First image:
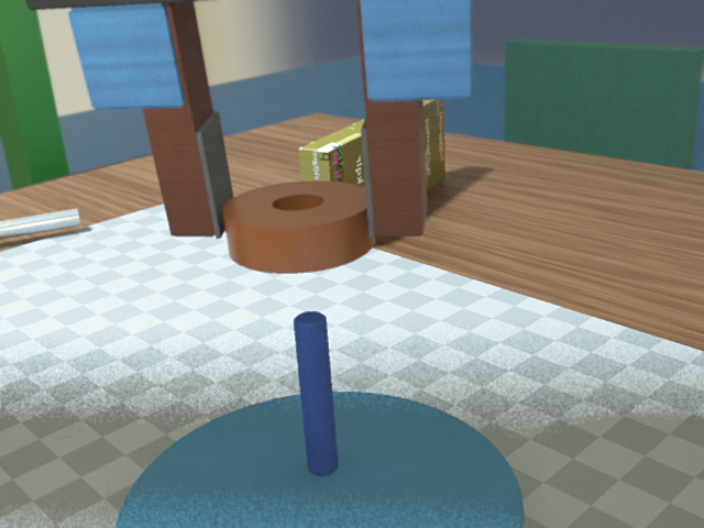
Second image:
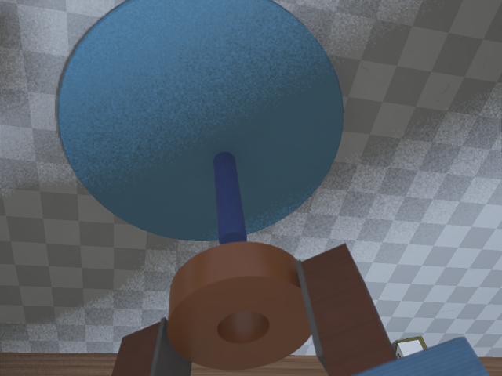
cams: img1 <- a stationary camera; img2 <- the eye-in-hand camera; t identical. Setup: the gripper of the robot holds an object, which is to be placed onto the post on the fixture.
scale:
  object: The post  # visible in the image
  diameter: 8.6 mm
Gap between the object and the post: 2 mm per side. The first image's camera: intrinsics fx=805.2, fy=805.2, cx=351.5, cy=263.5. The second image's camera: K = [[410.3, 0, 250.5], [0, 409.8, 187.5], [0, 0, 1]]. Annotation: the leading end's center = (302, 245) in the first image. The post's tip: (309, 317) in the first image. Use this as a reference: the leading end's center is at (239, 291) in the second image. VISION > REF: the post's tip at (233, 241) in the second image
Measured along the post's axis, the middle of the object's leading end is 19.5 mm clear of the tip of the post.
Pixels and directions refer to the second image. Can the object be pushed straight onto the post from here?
Yes. It's lined up and straight, so slide it straight on.
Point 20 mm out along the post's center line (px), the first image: (303, 243)
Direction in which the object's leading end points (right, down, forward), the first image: [0.06, 0.92, 0.38]
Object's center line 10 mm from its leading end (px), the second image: (243, 324)
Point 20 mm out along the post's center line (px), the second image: (238, 293)
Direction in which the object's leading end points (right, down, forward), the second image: [-0.11, -0.58, 0.81]
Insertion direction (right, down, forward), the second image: [-0.11, -0.58, 0.81]
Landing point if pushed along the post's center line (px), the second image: (233, 240)
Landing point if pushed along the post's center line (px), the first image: (308, 317)
